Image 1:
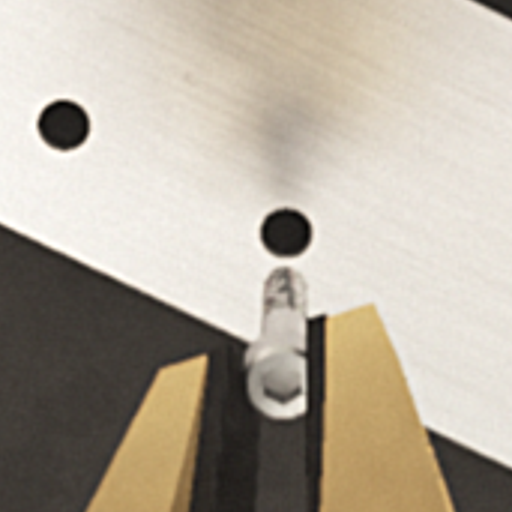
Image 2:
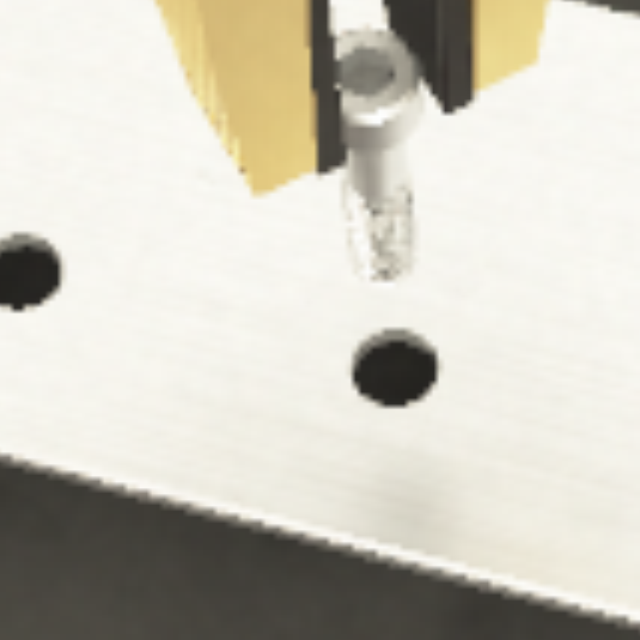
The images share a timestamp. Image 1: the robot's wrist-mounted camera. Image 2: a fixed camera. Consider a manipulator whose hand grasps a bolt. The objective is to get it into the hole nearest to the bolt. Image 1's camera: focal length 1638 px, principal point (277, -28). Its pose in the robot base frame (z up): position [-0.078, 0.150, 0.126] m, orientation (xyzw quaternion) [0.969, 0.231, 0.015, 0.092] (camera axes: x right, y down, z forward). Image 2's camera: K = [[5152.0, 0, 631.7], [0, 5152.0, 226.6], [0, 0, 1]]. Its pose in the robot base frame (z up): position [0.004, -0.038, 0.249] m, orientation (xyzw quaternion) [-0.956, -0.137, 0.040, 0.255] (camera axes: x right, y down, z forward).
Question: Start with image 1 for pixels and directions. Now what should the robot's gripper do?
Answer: It's lined up and straight, so slide it straight in.
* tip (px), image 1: (284, 285)
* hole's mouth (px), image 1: (286, 233)
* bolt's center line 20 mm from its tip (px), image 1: (282, 380)
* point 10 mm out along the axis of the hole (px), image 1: (285, 270)
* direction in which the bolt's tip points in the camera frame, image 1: [0.01, -0.18, 0.98]
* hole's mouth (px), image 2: (394, 367)
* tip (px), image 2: (383, 257)
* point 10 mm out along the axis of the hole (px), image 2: (386, 287)
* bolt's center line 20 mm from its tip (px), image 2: (365, 79)
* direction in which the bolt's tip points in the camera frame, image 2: [0.01, 0.50, 0.87]
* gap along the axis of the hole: 13.6 mm
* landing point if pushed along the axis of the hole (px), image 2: (394, 367)
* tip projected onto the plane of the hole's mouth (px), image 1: (286, 233)
